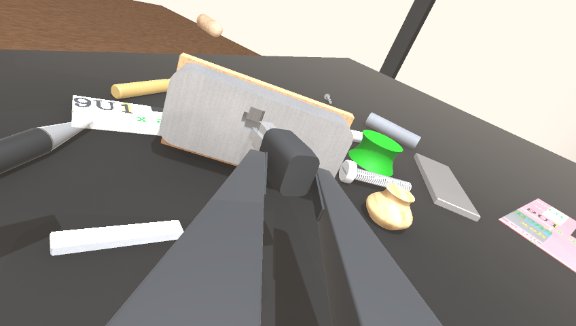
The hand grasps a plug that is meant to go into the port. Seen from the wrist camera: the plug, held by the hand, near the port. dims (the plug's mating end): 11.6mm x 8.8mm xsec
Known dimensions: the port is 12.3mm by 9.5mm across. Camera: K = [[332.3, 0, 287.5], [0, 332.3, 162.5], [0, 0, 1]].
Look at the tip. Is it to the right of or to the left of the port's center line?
Right

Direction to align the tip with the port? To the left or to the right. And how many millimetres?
4.0 mm left

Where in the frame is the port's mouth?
x=254, y=120

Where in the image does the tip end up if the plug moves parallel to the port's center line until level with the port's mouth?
x=262, y=119

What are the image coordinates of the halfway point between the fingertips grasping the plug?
x=288, y=164

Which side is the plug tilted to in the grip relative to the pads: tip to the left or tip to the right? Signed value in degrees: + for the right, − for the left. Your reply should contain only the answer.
-23

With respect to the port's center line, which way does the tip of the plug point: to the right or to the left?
Left

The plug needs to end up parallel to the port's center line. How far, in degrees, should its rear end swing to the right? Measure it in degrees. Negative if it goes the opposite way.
-24

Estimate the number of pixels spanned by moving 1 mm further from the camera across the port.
1.9

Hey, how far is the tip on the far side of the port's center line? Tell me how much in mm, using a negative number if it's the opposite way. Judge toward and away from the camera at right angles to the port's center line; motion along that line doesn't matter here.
-0.9

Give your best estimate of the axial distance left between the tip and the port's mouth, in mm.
16.8

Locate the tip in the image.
x=261, y=133
